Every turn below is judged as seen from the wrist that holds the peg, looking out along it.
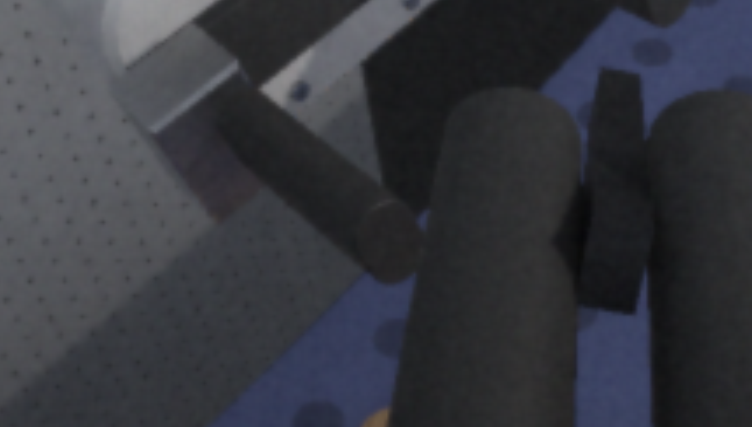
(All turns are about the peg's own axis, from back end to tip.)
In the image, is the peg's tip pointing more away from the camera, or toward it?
away
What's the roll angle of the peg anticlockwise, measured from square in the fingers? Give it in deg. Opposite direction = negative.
-11
